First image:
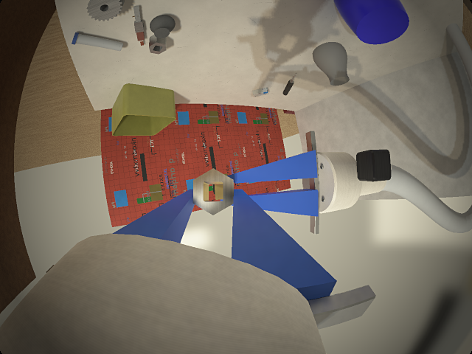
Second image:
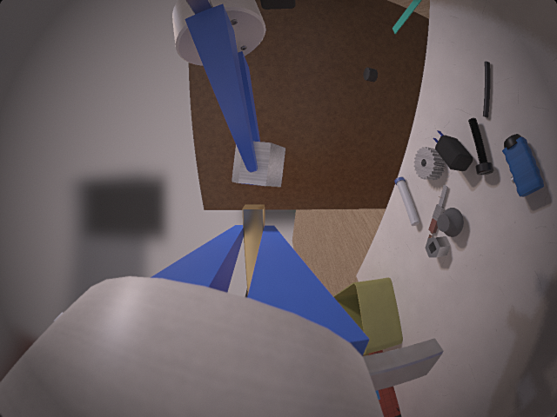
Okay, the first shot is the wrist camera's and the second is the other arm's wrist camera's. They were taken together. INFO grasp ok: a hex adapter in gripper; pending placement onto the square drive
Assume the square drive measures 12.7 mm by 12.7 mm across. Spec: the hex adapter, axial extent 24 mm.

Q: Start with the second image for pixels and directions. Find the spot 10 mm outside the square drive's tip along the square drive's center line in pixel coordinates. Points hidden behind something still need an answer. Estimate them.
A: (253, 190)

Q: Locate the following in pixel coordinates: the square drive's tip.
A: (253, 206)

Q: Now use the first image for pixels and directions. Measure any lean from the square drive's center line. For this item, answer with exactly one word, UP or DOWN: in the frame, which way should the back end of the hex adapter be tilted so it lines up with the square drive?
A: DOWN

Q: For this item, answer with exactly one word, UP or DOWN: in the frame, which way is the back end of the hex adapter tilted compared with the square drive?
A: UP

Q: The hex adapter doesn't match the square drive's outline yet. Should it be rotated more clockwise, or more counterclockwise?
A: It should be rotated more counterclockwise.

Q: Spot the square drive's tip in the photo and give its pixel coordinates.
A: (222, 192)

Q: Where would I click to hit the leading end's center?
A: (216, 192)

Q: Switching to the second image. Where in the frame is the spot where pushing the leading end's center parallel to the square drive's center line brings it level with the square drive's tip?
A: (256, 205)

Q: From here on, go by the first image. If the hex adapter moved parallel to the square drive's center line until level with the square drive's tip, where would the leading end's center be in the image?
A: (216, 191)

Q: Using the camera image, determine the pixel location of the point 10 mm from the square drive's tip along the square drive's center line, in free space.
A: (222, 193)

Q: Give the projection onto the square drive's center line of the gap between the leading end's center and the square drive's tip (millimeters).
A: 13.2

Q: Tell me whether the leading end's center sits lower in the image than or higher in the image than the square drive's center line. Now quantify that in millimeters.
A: 0.7 mm higher

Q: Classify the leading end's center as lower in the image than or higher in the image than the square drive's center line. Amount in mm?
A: 0.7 mm higher

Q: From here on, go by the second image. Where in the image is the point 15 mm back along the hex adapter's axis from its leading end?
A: (258, 160)

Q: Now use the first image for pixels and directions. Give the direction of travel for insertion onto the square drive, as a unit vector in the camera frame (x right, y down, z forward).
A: [-0.12, 0.00, 0.99]

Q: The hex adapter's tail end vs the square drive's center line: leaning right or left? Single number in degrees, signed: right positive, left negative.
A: -7

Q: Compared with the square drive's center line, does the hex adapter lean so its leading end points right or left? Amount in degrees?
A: 7° right

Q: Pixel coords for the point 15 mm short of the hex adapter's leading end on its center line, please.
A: (214, 192)

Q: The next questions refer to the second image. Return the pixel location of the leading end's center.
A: (255, 184)

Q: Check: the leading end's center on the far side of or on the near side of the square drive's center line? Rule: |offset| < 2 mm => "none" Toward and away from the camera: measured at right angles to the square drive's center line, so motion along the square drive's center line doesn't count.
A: Far side

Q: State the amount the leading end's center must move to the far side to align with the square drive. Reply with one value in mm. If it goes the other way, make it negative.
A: -4.7

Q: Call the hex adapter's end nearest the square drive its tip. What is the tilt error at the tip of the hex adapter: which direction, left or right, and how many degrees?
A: Left, 7°

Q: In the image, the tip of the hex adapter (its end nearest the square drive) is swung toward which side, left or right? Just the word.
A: left
